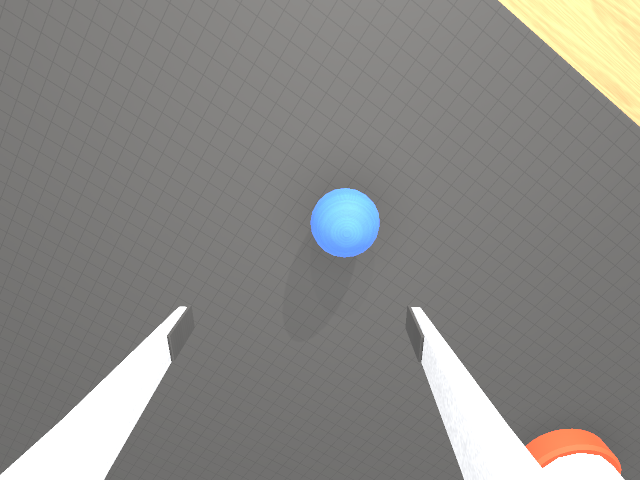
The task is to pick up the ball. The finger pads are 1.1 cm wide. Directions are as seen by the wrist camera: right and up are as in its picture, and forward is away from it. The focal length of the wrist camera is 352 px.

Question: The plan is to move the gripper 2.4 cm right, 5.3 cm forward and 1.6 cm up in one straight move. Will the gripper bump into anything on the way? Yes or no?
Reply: No

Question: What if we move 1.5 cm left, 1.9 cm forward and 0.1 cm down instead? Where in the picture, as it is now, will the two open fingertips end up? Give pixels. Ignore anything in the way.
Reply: (175, 308) and (362, 309)

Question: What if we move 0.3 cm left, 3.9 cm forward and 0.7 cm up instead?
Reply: (214, 286) and (380, 286)

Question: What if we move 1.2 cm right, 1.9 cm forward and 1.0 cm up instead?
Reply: (235, 286) and (423, 286)

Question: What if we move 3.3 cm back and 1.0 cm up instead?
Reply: (154, 308) and (432, 308)

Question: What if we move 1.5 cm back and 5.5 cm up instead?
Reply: (178, 171) and (416, 170)

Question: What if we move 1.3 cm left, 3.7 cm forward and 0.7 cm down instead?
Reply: (193, 314) and (362, 314)
